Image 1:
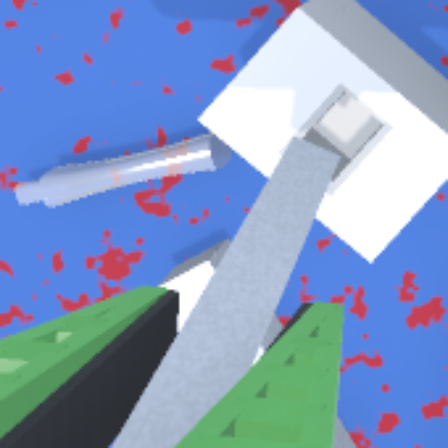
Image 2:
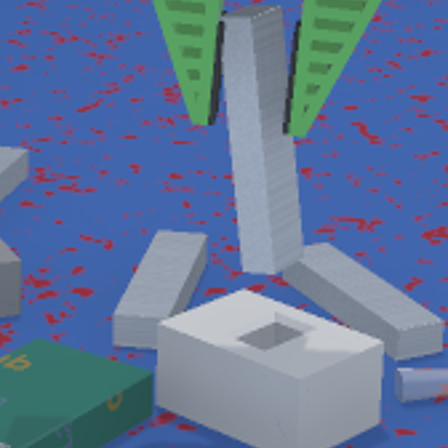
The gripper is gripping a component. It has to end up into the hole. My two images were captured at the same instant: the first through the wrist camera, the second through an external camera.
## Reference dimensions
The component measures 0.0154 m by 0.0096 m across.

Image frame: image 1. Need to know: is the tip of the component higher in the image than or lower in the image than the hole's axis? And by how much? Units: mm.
0.5 mm higher
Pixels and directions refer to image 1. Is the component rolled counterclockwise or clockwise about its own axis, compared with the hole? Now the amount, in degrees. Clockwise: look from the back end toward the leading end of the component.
12° counterclockwise
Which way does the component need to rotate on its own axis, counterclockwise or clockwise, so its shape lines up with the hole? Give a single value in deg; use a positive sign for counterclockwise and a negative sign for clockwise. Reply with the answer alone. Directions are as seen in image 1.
-12
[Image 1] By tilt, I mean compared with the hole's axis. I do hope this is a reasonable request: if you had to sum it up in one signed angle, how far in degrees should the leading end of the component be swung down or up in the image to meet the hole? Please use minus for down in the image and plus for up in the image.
-5°
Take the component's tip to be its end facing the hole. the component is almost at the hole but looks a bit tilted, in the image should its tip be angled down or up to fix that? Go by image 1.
its tip should be angled down.
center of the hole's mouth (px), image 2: (270, 330)
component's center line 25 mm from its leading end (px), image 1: (253, 268)
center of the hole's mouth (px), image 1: (335, 140)
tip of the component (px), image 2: (273, 264)
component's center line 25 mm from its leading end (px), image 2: (265, 172)
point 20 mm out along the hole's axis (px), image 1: (297, 184)
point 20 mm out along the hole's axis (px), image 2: (272, 260)
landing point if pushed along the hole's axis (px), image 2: (270, 331)
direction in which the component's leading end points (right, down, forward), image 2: [0.07, 0.96, 0.26]
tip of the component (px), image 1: (298, 179)
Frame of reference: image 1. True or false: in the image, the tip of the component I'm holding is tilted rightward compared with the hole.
False
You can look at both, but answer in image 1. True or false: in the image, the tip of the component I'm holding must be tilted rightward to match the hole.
True
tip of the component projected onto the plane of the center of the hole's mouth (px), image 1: (334, 138)
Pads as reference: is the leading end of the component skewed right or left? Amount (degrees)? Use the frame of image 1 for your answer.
11° left
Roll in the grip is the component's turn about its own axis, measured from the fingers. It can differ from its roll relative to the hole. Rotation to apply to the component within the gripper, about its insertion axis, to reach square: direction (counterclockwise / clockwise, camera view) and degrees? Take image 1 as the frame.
counterclockwise, 27°
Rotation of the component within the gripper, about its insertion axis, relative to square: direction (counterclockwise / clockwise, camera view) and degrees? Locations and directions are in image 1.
clockwise, 27°
